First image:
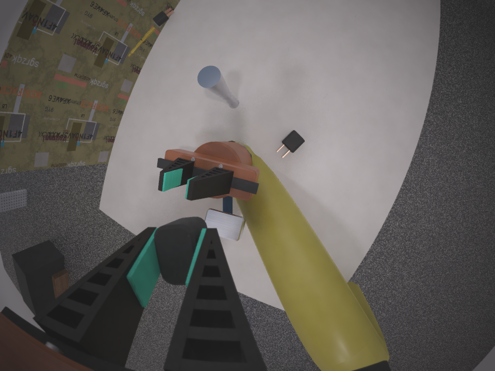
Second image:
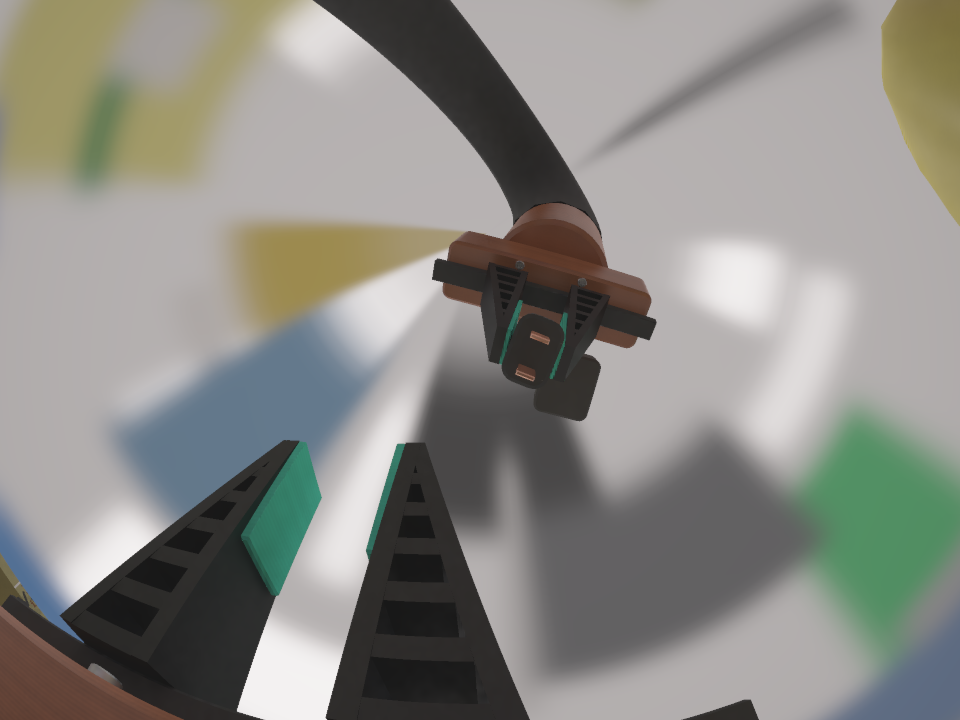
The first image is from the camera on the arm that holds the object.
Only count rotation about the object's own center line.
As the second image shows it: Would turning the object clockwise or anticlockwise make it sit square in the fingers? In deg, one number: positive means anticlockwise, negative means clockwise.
5.9
